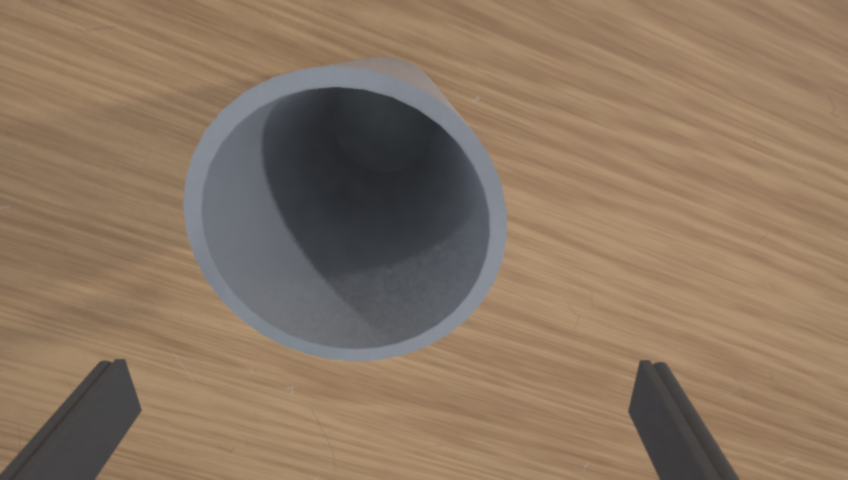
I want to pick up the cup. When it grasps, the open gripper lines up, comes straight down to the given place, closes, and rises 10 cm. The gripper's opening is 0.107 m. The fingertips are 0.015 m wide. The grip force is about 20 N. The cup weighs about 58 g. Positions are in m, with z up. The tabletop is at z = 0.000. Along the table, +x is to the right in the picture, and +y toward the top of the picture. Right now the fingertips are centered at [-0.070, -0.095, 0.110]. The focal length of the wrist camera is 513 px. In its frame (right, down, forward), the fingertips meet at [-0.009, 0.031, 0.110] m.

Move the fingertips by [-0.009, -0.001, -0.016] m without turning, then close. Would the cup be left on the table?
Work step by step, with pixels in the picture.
Open fingertips: [131, 340] and [569, 341]
Their height above the table: 0.094 m
Way in: clear.
The fingers overlap it by 0.007 m from their tips.
They only catch its edge, so the first finger pushes it aside.
Answer: Yes
